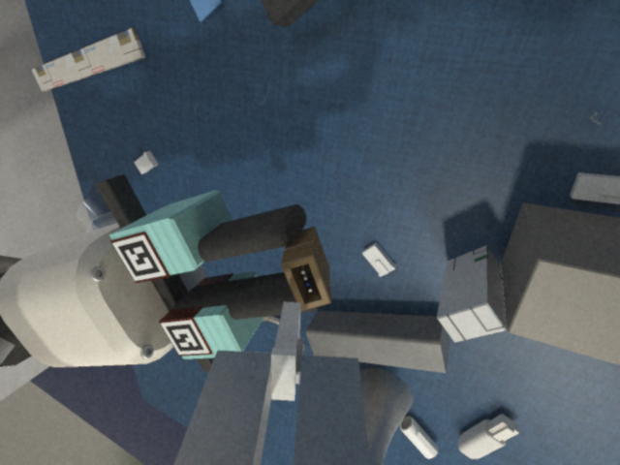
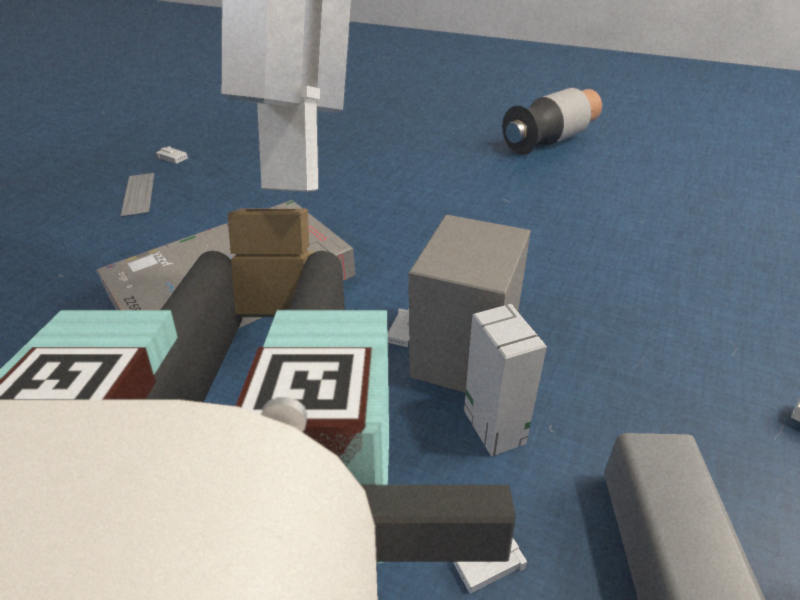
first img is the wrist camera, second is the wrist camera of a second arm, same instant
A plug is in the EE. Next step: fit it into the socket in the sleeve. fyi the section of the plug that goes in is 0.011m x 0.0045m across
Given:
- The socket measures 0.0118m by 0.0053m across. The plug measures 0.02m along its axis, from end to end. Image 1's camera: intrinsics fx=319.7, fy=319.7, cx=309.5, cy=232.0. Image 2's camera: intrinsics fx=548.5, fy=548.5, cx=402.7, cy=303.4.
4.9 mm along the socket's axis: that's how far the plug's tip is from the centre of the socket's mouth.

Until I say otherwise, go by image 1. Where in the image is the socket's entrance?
(306, 284)
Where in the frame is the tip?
(292, 318)
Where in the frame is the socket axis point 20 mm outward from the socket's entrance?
(302, 331)
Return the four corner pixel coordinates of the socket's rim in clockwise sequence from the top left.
(290, 268), (308, 263), (322, 299), (304, 304)
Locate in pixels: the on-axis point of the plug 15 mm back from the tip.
(285, 360)
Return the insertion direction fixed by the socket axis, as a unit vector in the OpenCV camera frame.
[0.03, -0.35, 0.93]
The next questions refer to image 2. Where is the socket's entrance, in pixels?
(268, 210)
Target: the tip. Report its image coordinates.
(290, 189)
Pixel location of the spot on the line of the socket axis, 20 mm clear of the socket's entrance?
(262, 116)
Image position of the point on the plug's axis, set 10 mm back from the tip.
(288, 140)
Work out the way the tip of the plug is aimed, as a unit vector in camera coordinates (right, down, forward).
[-0.02, 0.96, 0.28]
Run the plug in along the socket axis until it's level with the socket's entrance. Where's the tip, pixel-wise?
(291, 213)
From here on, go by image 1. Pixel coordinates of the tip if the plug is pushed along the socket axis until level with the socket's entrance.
(293, 308)
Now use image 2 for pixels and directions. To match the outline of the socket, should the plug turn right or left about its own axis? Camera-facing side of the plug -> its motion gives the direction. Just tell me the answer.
right
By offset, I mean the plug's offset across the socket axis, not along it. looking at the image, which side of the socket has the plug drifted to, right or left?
right
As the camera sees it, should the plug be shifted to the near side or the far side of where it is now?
the far side
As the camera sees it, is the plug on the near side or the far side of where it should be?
the near side
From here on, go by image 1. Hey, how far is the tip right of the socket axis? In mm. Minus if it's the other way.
-2.8
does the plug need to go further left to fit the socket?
no
